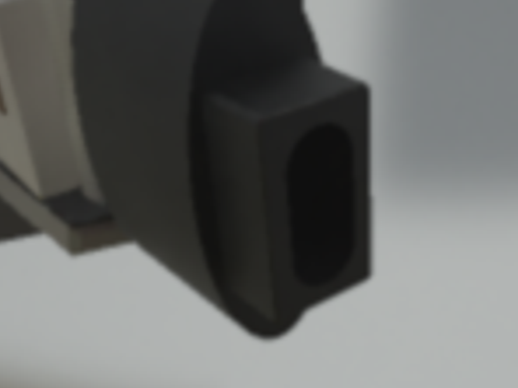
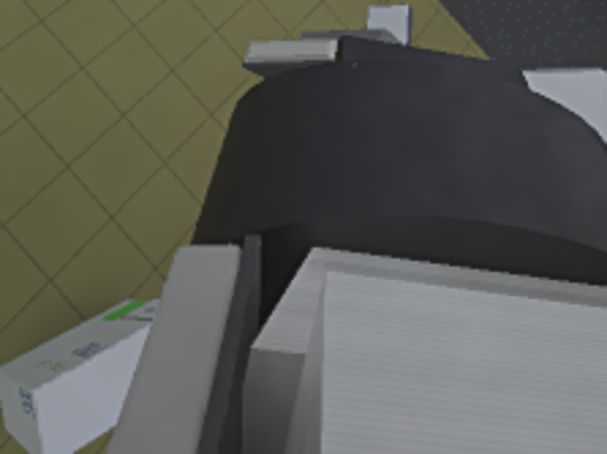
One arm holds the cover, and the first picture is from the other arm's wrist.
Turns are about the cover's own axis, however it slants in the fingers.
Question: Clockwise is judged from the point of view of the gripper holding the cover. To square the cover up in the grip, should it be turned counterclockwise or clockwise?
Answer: counterclockwise
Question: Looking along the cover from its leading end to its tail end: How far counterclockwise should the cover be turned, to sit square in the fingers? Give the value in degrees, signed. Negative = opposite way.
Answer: -10
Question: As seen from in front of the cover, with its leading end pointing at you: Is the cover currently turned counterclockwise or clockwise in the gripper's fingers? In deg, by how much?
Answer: counterclockwise, 10 deg
